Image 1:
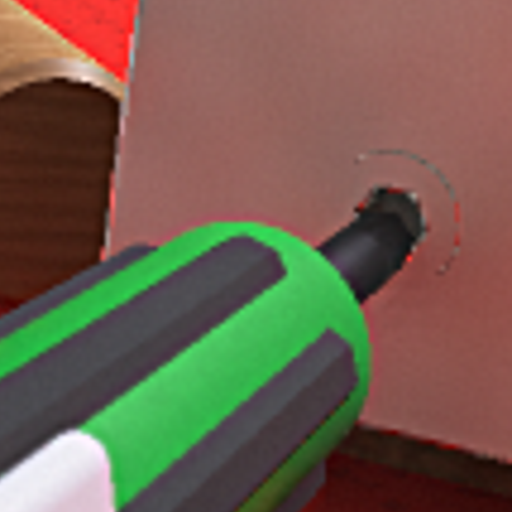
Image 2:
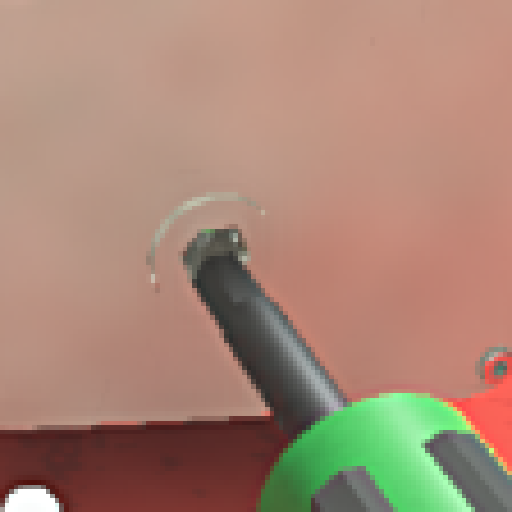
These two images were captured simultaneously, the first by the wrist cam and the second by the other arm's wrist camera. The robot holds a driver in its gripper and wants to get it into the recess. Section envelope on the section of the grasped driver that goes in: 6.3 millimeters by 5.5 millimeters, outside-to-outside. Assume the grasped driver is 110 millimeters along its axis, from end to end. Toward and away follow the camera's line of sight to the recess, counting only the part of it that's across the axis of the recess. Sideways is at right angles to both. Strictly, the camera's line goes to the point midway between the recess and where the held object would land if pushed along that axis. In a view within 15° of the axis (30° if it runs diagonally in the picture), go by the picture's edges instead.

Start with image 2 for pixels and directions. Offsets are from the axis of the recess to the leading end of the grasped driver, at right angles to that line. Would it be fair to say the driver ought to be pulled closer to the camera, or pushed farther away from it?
pulled

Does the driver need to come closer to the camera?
Yes.

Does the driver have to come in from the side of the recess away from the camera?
Yes

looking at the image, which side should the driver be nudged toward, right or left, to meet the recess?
right

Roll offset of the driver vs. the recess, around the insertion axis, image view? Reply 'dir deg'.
ccw 12
